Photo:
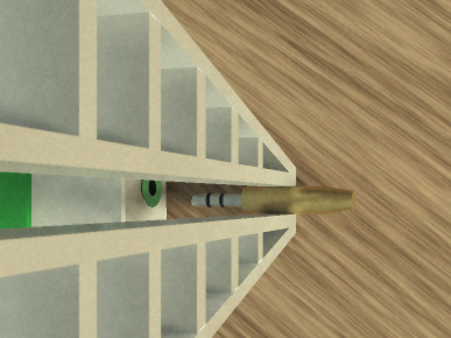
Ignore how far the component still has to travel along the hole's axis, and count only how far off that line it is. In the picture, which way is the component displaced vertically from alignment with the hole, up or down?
Down

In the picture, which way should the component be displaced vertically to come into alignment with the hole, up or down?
Up

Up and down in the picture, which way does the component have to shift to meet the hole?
Up

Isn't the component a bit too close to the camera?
No
